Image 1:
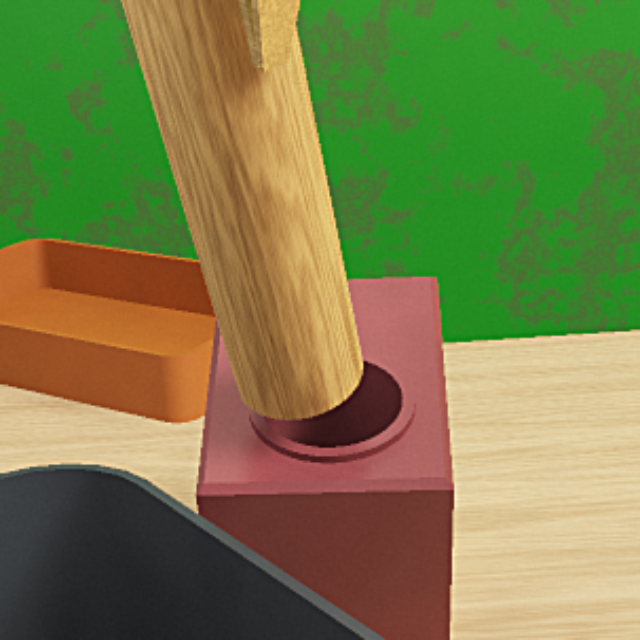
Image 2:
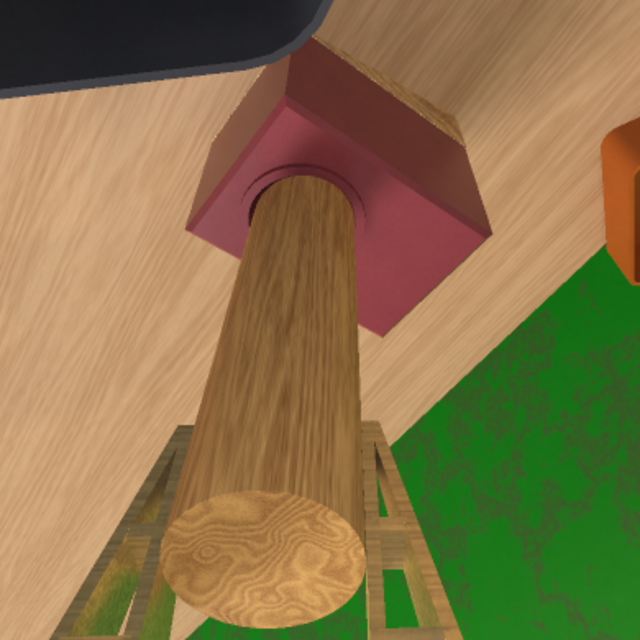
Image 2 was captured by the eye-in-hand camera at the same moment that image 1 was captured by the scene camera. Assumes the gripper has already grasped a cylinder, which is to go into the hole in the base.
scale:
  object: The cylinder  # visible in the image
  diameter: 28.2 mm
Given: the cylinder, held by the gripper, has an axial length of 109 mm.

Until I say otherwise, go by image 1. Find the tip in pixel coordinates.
(299, 373)

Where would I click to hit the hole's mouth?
(331, 400)

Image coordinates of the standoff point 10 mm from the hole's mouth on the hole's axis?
(329, 365)

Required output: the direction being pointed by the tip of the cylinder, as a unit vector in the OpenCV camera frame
[0.19, 0.64, 0.75]

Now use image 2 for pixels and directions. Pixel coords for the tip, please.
(304, 222)

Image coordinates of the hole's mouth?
(302, 222)

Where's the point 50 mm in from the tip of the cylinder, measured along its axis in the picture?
(292, 321)

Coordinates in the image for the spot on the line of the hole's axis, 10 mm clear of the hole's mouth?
(300, 241)

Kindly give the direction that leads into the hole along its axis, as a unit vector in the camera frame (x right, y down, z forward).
[-0.02, -0.59, 0.81]

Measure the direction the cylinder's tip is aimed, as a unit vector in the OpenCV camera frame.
[-0.01, -0.46, 0.89]

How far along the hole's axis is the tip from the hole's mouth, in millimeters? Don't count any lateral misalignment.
10.8 mm

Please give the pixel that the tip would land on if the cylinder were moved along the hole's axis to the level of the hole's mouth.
(305, 201)

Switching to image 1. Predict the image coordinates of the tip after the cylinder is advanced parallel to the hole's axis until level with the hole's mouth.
(302, 410)

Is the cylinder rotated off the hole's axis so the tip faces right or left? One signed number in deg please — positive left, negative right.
-7.1

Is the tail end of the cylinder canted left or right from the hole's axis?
left

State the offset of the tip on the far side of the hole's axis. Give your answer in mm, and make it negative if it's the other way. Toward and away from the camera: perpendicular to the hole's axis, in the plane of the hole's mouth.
-2.9

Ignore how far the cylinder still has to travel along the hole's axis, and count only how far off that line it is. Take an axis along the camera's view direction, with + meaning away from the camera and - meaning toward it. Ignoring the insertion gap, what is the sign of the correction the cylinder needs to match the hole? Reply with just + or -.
+

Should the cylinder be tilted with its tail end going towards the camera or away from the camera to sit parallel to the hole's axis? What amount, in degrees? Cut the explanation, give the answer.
away, 5.3 degrees

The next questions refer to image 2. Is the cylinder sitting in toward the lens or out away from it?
in

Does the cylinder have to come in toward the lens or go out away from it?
out

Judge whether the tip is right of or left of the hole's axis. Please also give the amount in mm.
right, 0.6 mm
